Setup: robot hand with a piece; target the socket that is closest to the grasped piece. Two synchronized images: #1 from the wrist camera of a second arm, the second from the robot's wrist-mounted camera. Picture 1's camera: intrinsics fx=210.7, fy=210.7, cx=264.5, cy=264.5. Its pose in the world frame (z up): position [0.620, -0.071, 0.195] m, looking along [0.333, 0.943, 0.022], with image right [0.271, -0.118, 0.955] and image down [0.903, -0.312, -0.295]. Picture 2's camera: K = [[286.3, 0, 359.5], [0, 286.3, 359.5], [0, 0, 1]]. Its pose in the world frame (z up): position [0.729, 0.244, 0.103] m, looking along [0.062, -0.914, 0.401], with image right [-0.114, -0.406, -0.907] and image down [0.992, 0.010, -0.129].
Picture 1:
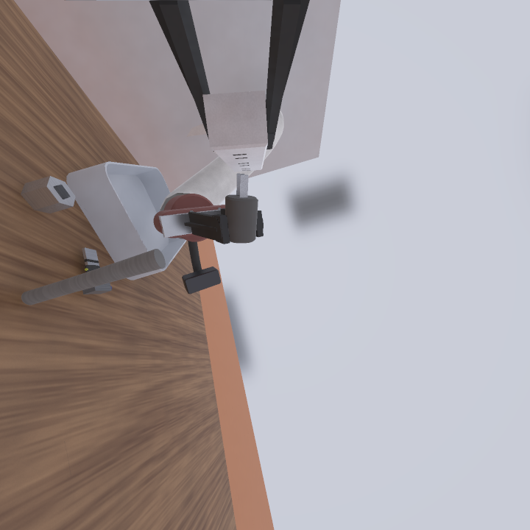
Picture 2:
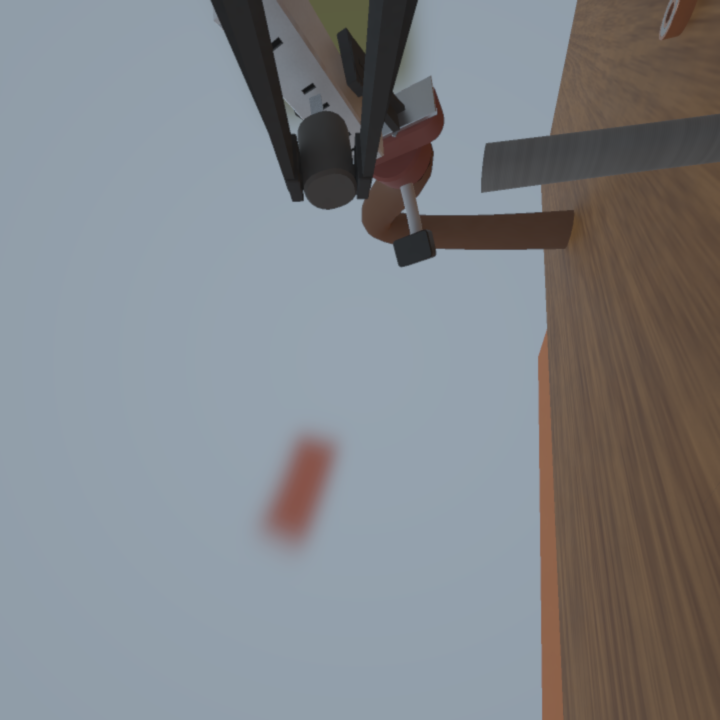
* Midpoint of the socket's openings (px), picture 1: [243, 164]
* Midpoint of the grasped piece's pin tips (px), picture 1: [242, 174]
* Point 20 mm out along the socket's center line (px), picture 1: [246, 191]
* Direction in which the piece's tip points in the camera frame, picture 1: [0.08, -0.90, -0.43]
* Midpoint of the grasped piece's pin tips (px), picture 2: [319, 108]
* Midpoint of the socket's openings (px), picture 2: [316, 98]
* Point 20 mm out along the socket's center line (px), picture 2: [318, 134]
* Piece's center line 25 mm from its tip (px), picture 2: [324, 146]
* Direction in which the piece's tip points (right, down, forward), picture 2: [-0.14, -0.97, 0.20]
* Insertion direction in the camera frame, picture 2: [-0.07, -1.00, 0.02]
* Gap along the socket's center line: 7 mm
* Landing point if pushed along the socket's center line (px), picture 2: [318, 96]
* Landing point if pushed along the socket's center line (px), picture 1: [241, 164]

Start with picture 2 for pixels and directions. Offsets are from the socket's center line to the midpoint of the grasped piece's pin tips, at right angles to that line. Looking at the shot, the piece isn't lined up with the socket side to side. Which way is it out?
Right

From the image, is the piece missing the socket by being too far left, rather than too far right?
No

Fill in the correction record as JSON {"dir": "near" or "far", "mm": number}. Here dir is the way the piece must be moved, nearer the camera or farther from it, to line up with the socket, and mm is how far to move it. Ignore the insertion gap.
{"dir": "far", "mm": 1}

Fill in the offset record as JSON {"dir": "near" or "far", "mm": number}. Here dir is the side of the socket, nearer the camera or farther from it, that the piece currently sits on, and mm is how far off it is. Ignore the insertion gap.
{"dir": "near", "mm": 1}

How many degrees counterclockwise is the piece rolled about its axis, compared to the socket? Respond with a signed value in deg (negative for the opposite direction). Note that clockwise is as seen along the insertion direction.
-15

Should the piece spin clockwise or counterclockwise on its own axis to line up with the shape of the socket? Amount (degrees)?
Counterclockwise, 15°

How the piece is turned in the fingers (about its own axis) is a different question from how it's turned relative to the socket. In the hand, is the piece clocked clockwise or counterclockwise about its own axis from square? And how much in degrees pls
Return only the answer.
Counterclockwise, 17°

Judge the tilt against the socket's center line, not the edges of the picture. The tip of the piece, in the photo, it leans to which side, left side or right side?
left

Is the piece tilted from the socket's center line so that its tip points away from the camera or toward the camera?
Away

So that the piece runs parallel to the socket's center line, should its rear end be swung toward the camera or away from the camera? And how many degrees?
Away, 11°

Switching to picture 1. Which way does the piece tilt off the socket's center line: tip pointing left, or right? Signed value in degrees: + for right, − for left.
8

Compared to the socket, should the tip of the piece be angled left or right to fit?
Left.
